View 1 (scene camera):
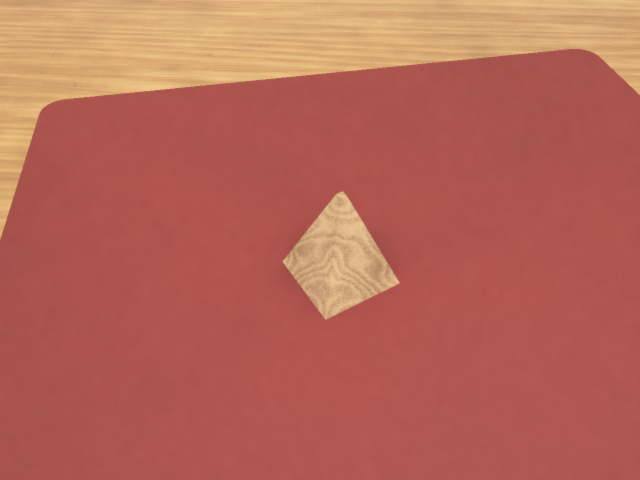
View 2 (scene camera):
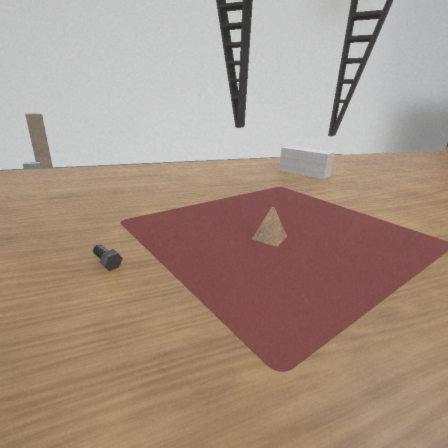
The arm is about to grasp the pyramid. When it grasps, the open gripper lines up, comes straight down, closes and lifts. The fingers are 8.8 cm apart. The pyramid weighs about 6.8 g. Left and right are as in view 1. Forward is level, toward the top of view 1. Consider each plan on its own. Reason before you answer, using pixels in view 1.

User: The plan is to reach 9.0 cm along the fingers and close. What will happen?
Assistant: Open fingertips: [287, 149] and [447, 306]
Their height above the table: 2.2 cm
Way in: clear.
The fingers overlap it by 1.3 cm from their tips.
Width at the pads: 1.2 cm
Once gripped, the pads press on it about 20° from head-on.
Weight: about 6.8 g
Center of mass: [340, 253], 0.3 cm horizontally from the middle of where it's gripped
The pads can hold that.
Answer: It's held firmly, and lifts cleanly.

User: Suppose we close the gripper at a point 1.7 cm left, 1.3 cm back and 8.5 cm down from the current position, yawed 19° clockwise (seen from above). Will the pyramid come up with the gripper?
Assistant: Open fingertips: [275, 150] and [341, 354]
Their height above the table: 2.7 cm
Way in: clear.
Between the pads: nothing. They close 0.2 cm to the side of it.
Answer: No.

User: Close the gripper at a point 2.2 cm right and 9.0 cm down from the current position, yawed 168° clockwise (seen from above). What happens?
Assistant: Open fingertips: [327, 157] and [546, 287]
Their height above the table: 2.3 cm
Way in: clear.
Between the pads: nothing. They close 0.9 cm to the side of it.
Answer: The fingers miss it, and close on air.
